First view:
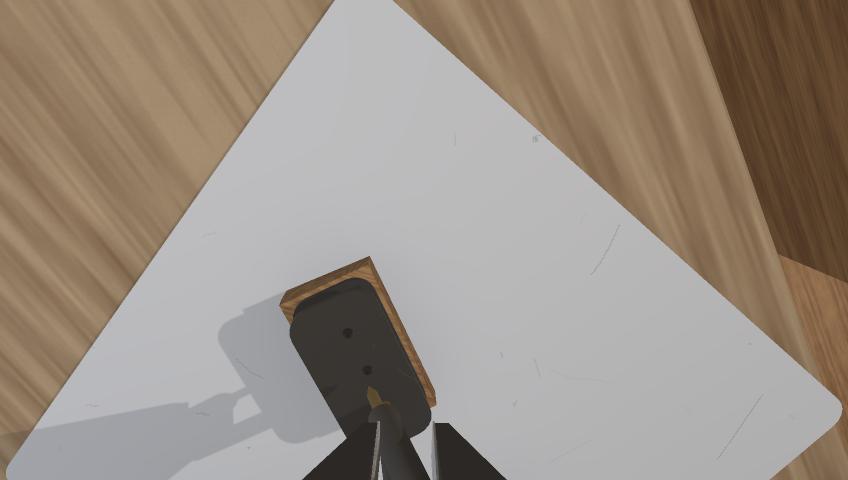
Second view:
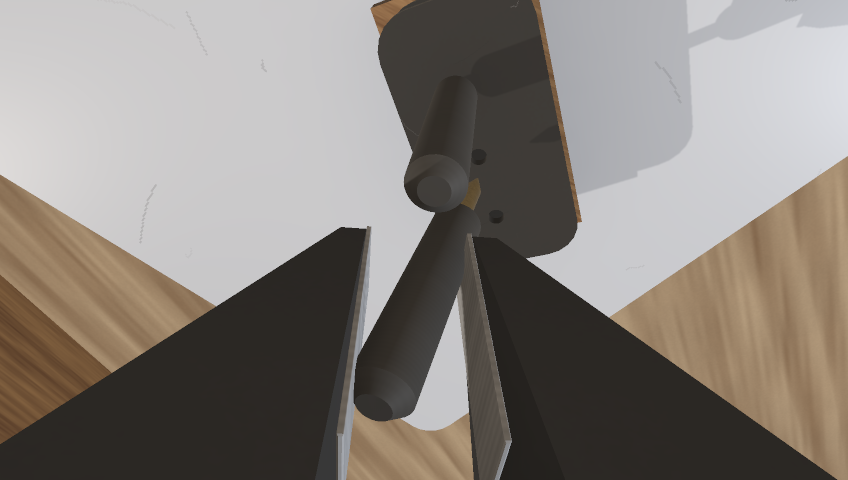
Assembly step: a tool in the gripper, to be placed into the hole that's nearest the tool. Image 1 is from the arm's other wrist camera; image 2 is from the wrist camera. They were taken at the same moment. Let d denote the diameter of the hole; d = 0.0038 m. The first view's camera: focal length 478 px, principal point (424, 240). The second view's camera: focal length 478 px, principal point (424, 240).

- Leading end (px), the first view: (368, 386)
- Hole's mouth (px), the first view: (367, 370)
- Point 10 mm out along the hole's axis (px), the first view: (369, 385)
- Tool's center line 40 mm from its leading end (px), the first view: (404, 464)
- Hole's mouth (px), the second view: (478, 157)
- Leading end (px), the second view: (477, 179)
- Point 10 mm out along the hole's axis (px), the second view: (476, 176)
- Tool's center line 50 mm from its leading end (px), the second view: (394, 361)
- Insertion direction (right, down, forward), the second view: [0.12, -0.55, 0.83]
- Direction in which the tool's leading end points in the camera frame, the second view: [0.29, -0.54, 0.79]
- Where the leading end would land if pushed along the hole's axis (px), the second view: (478, 157)
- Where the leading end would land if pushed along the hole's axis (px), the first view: (367, 370)

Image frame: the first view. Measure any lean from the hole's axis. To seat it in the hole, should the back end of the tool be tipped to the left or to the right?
left

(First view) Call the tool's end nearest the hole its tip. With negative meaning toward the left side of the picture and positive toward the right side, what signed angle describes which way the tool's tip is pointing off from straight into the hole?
-9°
